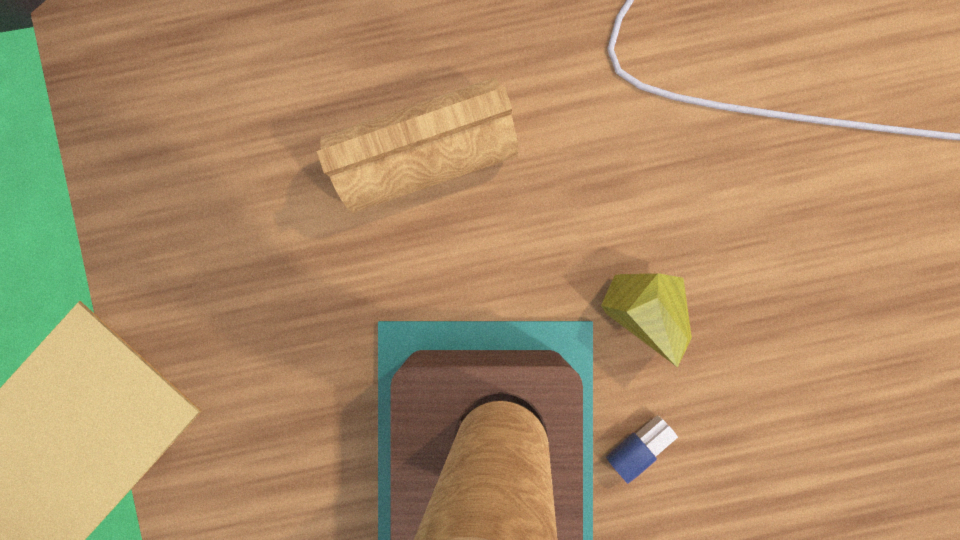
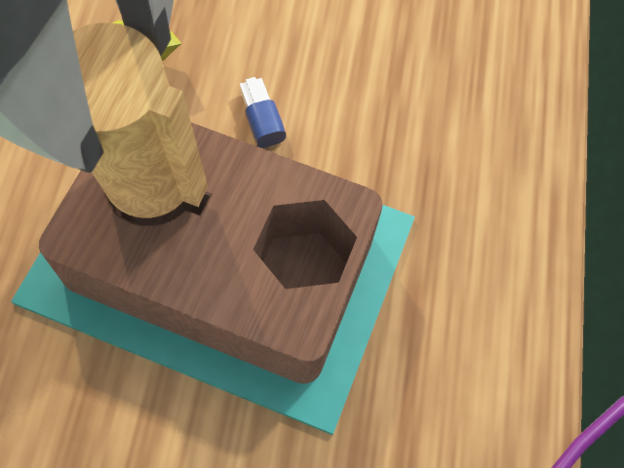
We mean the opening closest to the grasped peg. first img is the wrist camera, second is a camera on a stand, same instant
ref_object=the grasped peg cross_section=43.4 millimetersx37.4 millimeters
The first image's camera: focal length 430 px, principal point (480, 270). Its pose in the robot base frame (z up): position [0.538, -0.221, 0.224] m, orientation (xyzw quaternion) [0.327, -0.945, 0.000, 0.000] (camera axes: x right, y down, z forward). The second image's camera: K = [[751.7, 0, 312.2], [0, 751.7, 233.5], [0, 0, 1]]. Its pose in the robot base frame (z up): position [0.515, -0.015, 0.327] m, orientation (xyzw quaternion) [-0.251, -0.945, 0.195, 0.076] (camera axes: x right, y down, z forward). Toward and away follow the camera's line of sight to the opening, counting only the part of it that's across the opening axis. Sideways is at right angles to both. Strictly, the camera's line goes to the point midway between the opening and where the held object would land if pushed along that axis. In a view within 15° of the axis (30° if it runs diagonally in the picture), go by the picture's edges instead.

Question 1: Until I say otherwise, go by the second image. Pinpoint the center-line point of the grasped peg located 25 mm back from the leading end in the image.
(137, 151)
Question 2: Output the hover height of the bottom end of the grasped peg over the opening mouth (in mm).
8.2
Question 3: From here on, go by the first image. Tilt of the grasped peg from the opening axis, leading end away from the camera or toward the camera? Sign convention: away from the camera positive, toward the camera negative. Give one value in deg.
-1
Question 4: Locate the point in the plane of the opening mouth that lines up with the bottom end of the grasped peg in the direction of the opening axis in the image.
(500, 438)
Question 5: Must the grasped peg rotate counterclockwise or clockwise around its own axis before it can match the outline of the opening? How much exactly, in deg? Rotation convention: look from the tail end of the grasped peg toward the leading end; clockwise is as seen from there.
0°
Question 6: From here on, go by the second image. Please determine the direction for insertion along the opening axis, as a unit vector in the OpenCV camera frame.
[-0.05, 0.41, 0.91]
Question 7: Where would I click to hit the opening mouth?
(151, 184)
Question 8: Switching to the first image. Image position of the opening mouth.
(500, 438)
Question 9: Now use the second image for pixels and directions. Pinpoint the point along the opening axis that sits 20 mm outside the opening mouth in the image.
(143, 160)
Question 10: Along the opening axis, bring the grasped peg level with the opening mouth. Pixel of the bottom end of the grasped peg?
(151, 184)
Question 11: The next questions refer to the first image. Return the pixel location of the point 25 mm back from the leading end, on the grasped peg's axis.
(497, 479)
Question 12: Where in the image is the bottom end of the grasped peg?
(501, 446)
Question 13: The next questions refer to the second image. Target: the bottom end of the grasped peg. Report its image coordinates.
(148, 175)
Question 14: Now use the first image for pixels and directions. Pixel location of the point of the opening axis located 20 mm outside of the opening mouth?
(503, 459)
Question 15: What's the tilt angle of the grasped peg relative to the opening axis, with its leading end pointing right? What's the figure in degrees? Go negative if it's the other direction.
7
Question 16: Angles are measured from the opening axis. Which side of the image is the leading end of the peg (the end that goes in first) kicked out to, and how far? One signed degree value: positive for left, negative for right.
-7°
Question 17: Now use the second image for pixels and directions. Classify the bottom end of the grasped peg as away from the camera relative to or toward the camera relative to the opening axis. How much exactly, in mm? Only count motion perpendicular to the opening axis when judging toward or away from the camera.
0.0 mm
